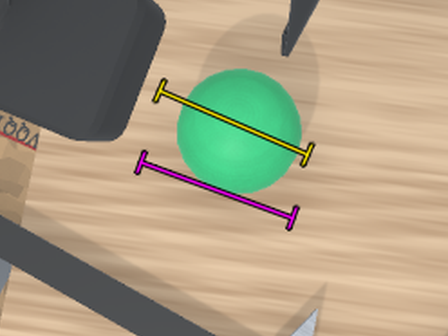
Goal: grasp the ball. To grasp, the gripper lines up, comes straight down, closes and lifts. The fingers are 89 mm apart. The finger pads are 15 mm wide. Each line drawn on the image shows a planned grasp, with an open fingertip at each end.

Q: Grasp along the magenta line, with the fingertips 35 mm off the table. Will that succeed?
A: No.
